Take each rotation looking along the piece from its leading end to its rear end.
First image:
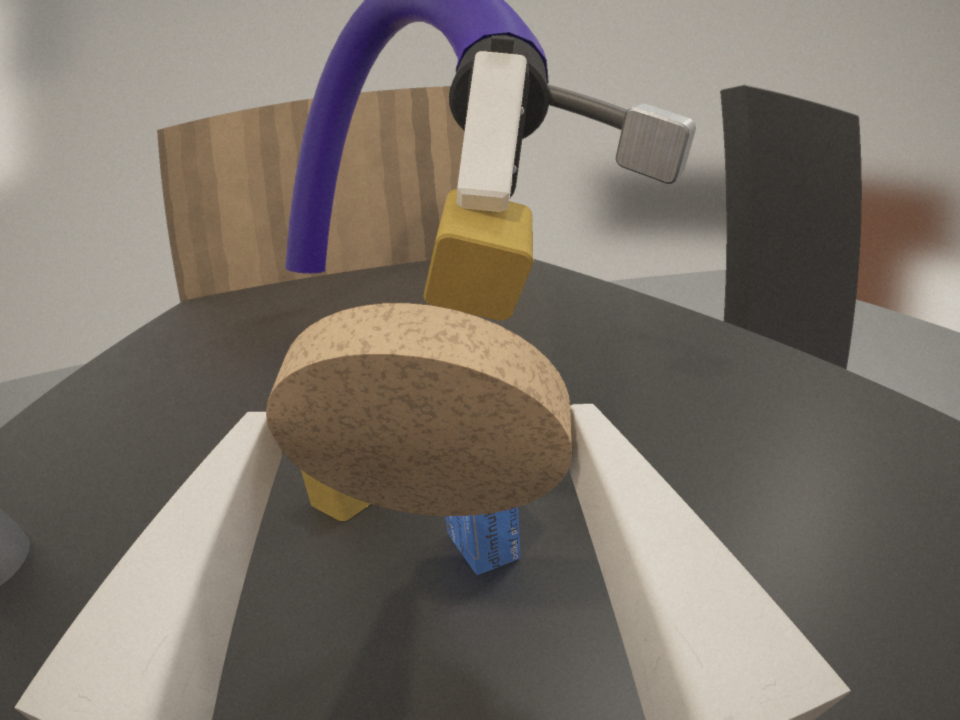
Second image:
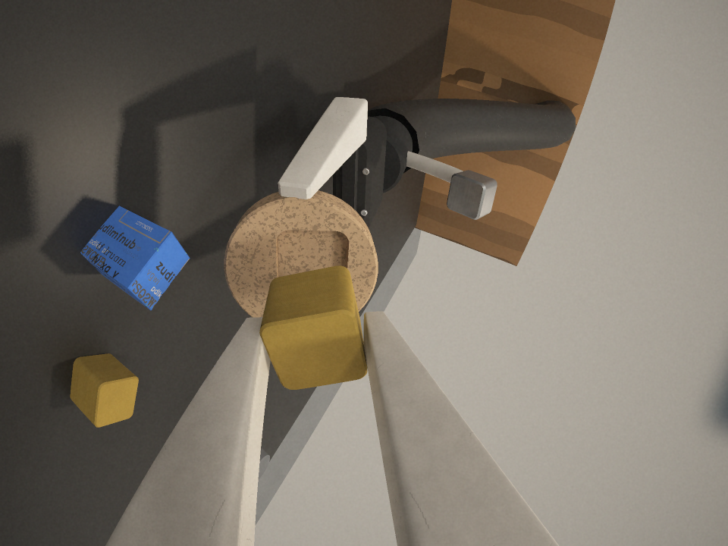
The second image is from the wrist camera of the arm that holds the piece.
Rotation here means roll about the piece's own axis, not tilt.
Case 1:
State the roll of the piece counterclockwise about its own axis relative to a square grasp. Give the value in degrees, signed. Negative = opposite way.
-10
